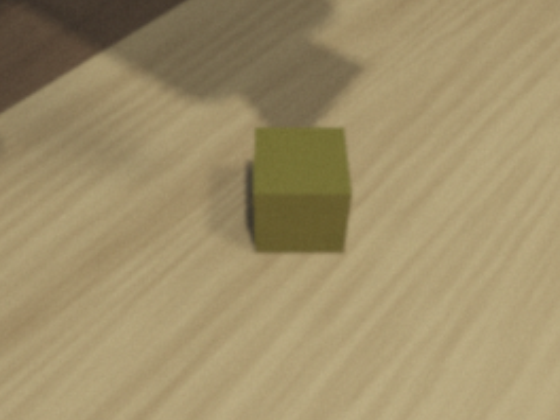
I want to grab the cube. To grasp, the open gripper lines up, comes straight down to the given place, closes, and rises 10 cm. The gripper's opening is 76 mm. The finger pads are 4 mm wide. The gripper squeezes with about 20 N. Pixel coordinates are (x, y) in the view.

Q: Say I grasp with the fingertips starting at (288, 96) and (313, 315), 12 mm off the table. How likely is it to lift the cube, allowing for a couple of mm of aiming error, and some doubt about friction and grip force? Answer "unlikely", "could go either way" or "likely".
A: likely
